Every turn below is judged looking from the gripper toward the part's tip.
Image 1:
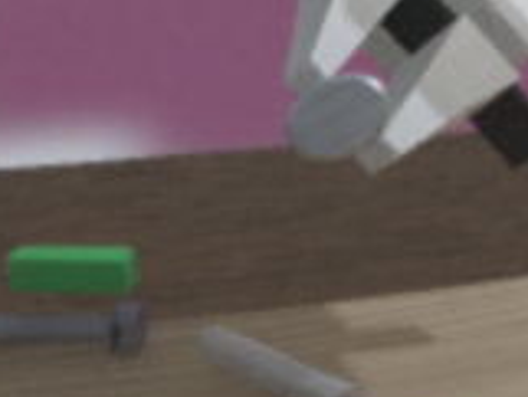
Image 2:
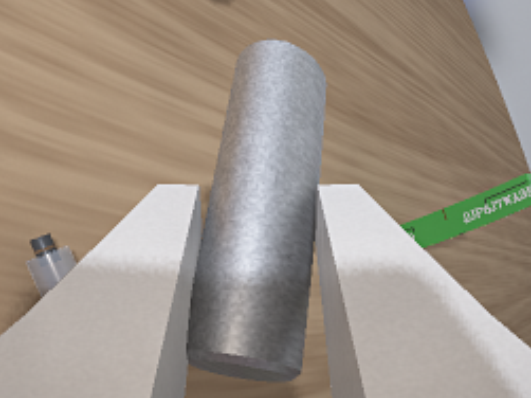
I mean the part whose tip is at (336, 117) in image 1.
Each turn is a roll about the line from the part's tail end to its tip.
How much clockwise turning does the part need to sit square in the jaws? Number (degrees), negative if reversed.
15.4
